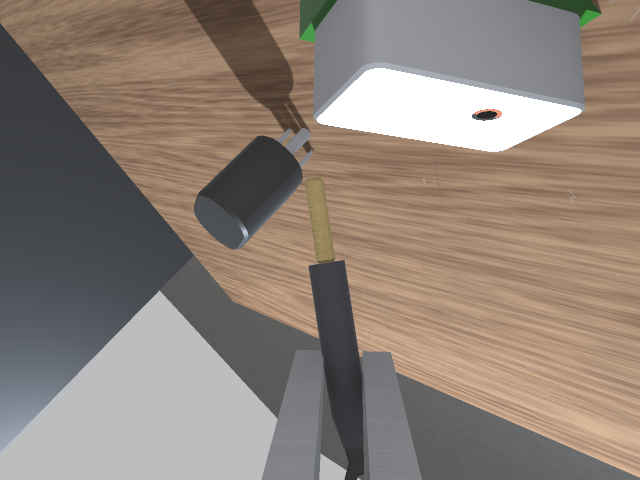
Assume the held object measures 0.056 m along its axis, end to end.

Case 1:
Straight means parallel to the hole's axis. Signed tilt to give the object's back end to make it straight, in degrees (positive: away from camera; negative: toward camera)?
-10.8°
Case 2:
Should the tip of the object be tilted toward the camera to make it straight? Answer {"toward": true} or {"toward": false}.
{"toward": false}
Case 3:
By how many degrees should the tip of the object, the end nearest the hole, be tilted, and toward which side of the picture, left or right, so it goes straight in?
8.4° to the right
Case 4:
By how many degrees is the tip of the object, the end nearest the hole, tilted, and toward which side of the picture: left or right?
8.4° to the left
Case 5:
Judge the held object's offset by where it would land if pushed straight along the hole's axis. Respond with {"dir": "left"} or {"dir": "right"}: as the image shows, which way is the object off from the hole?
{"dir": "left"}
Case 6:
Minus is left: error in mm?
-37 mm
